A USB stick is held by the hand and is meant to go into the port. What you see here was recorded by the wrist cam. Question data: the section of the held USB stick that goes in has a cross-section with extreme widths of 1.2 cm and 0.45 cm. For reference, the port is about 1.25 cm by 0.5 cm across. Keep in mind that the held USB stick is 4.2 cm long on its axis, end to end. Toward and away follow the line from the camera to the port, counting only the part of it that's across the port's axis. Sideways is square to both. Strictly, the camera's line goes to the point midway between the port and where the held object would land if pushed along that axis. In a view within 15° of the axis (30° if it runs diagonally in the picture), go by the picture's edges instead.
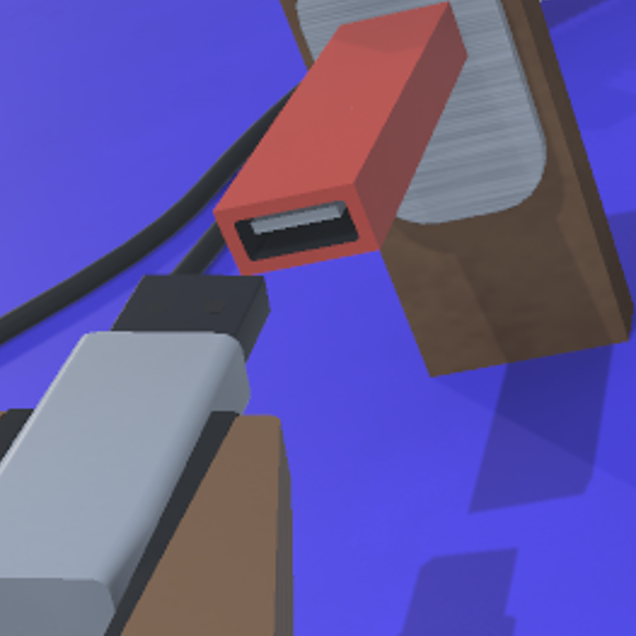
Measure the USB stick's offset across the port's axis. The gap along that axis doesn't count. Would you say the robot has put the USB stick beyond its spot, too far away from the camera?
Yes
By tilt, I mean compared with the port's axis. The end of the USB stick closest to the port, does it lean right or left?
It leans left.
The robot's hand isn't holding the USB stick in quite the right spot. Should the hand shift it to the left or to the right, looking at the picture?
It should shift it to the right.
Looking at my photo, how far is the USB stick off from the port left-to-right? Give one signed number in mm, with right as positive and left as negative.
-4.4 mm
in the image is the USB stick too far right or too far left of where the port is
too far left
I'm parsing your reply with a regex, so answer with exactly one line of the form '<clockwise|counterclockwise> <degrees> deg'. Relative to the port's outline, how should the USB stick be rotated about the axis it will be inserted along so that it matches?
counterclockwise 14 deg
